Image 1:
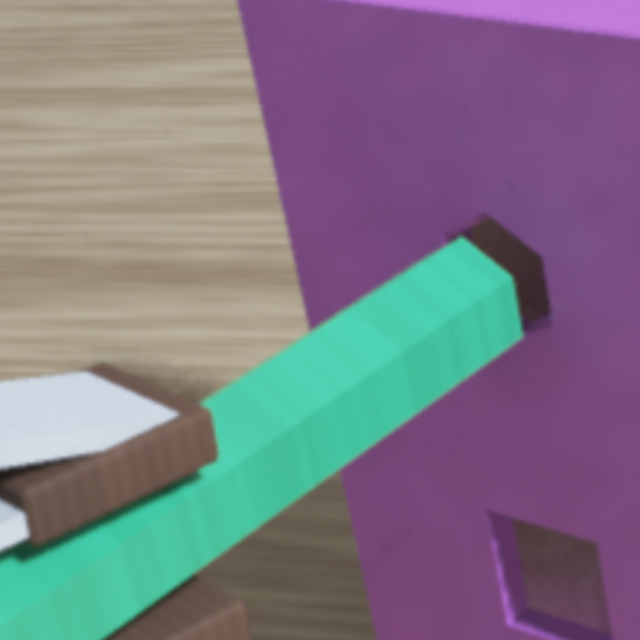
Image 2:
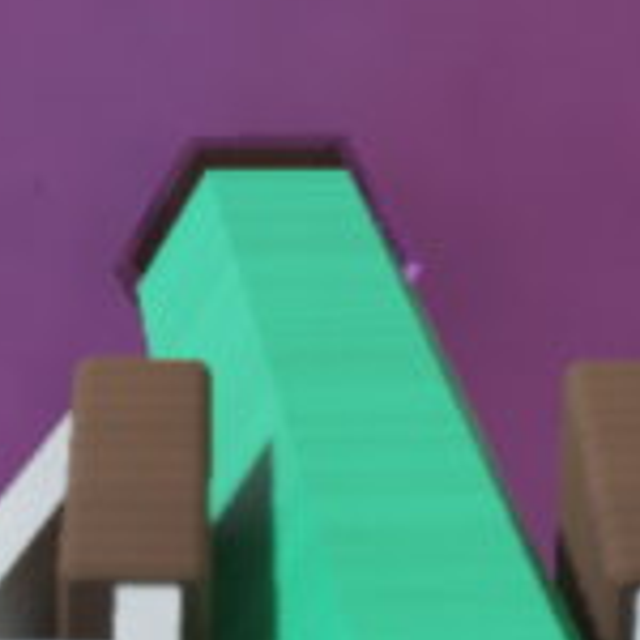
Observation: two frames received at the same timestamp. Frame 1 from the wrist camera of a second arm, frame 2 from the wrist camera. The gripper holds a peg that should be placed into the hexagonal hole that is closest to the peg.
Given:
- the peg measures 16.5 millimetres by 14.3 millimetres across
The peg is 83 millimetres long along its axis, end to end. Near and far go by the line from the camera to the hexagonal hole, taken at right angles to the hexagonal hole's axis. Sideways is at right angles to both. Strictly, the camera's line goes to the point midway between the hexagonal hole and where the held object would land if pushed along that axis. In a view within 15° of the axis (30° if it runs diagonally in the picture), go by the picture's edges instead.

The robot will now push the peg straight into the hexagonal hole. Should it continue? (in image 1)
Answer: Yes. It's lined up and straight, so guide it straight in.
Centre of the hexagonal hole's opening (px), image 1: (496, 279)
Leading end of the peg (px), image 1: (472, 297)
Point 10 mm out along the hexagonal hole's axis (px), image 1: (444, 315)
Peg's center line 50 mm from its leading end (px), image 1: (172, 501)
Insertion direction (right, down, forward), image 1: [0.56, -0.40, 0.72]
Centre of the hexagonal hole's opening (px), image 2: (266, 267)
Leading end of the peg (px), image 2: (276, 287)
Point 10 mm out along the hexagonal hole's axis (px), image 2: (281, 310)
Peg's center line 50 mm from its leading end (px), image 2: (368, 559)
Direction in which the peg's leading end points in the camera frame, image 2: [-0.10, -0.34, 0.94]
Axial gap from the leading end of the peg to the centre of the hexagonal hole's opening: 4.7 mm
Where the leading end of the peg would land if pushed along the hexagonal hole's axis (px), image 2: (269, 267)
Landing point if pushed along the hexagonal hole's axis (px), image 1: (496, 281)

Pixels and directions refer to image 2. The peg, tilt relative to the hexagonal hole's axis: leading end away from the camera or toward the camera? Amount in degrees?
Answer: 0 degrees

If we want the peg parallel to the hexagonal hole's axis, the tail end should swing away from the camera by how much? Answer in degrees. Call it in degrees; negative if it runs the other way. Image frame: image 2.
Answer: 0
